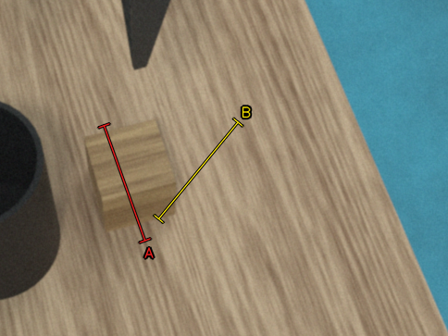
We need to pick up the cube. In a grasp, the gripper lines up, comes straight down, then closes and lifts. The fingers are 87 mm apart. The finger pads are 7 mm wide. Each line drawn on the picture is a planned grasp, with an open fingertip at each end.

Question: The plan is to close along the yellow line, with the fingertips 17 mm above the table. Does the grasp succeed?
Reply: No
